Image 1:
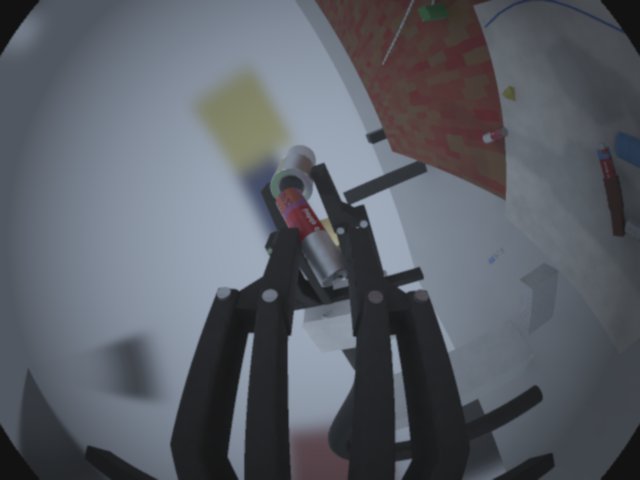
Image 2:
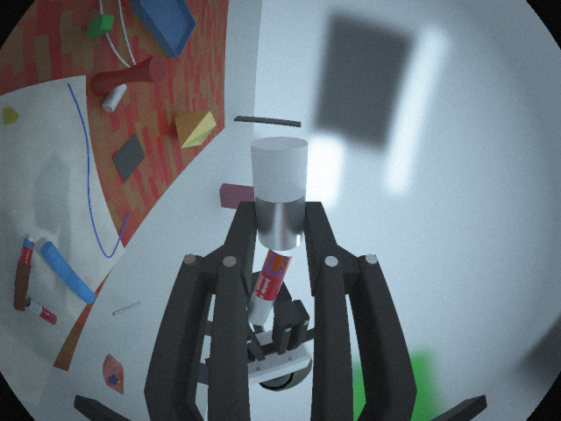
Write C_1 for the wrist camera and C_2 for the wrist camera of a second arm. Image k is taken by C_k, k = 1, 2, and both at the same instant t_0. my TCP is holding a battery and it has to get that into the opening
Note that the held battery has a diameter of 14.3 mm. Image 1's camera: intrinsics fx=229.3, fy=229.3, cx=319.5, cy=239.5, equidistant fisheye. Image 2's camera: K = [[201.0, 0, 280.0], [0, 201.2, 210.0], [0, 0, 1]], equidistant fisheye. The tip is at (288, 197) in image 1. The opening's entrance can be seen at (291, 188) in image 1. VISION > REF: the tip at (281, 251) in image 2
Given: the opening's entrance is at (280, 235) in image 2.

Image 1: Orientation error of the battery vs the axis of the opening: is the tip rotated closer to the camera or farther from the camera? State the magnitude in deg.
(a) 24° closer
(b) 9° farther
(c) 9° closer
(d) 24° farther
c
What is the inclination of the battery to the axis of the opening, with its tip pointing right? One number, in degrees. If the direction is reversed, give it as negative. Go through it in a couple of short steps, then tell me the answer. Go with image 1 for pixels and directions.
Tip at (288, 197)
50 mm back along its center line: (336, 278)
If it were straight, that would be at (270, 266)
The difference has a component of 72.1 px right
At about 2.62 px/mm, that's 72.1 / 2.62 = 27.5 mm
Its back end leans asin(27.5 / 50) = 33° that way, so its tip points left
Answer: -33
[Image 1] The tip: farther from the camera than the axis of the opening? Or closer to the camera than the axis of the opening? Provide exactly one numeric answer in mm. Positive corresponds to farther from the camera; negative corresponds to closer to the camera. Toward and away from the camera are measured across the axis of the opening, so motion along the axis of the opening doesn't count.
0.0
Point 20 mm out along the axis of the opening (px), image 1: (286, 205)
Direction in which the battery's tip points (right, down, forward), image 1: [-0.47, -0.75, 0.47]
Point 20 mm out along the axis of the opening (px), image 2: (281, 261)
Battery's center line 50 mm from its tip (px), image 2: (255, 318)
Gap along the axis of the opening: 11.9 mm
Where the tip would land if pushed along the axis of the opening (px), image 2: (280, 236)
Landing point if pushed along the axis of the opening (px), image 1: (291, 188)
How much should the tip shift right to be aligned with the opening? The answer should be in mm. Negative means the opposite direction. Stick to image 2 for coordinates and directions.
0.0
